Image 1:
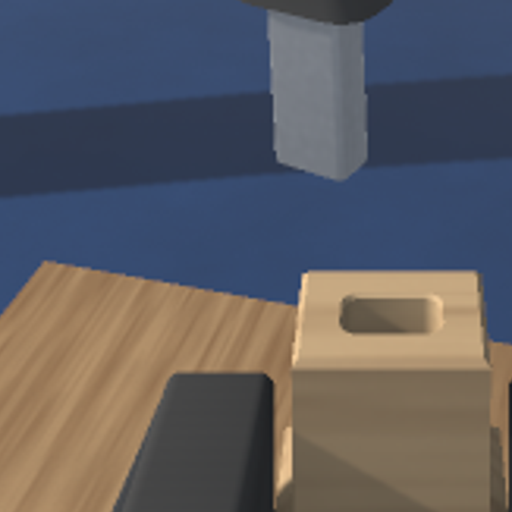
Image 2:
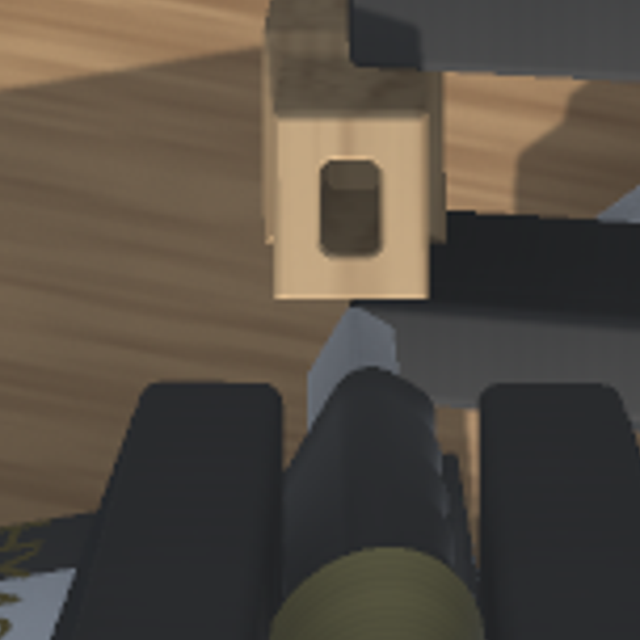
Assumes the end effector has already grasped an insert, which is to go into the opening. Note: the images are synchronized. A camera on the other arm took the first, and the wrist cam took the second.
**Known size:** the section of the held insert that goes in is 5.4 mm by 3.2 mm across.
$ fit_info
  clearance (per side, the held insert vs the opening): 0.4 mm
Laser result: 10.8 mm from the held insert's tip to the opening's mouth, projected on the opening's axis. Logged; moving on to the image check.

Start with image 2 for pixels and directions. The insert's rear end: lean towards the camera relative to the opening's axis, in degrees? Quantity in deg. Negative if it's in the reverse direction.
-2
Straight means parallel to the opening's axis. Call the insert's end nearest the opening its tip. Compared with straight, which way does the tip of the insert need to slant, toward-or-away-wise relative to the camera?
Away from the camera
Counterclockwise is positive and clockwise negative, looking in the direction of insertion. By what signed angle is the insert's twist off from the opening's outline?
-31°
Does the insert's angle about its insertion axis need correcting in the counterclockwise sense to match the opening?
Yes.
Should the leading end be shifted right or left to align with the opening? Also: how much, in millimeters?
left, 0.4 mm
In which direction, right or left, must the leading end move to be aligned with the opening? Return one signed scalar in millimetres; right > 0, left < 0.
-0.4
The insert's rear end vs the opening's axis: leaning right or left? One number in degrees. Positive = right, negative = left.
+3
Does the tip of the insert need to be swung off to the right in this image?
Yes.
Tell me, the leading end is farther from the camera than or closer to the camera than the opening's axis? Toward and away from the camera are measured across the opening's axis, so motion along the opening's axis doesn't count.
farther
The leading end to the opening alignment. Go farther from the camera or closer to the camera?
closer
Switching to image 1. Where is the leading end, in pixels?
[321, 159]
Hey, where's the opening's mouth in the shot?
[391, 313]
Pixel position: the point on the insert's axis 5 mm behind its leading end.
[318, 87]
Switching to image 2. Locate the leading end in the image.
[350, 353]
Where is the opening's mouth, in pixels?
[350, 208]
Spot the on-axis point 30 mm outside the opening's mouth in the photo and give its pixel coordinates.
[337, 446]
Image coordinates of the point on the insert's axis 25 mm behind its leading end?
[366, 625]
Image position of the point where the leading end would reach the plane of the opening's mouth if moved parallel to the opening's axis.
[353, 275]
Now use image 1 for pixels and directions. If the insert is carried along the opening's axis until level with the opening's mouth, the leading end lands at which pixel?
[323, 314]
